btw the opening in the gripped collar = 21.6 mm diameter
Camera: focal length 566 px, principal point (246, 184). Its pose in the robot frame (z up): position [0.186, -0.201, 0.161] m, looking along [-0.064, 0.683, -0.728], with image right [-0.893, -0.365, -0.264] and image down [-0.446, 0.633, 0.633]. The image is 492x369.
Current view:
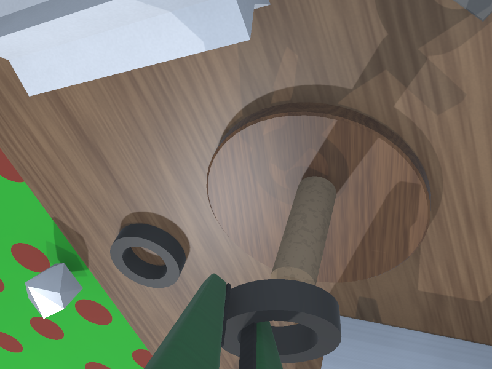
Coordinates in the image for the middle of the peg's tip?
(291, 287)

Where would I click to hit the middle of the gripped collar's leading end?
(277, 309)

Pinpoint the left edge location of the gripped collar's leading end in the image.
(217, 304)

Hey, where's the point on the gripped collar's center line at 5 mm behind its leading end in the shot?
(277, 325)

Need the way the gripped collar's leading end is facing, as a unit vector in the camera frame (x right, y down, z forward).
[0.04, -0.77, 0.63]

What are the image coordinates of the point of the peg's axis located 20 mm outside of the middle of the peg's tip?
(276, 343)

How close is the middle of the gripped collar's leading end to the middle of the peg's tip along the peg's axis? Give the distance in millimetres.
12.4 mm

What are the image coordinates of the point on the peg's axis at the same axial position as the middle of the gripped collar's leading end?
(282, 321)

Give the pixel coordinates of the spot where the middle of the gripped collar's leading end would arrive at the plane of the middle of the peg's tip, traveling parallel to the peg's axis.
(287, 275)

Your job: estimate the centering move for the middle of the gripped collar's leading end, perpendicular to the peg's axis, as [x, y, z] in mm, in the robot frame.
[-3.2, 4.1, 0.0]

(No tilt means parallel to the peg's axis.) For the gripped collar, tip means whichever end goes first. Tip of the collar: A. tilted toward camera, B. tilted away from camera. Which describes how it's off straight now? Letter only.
A

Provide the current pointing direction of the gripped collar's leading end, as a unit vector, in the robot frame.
[0.27, -0.07, -0.96]

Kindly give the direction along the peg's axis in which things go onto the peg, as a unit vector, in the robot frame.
[0.00, 0.00, -1.00]

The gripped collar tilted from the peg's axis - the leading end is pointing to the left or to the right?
Left

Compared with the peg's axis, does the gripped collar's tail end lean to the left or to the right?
Right

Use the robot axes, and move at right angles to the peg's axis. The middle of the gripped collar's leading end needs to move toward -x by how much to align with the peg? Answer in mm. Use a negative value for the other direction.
+3.2

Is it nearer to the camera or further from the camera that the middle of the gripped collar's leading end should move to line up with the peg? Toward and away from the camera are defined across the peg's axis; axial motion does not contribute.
Further

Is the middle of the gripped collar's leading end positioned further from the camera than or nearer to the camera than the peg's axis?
Nearer
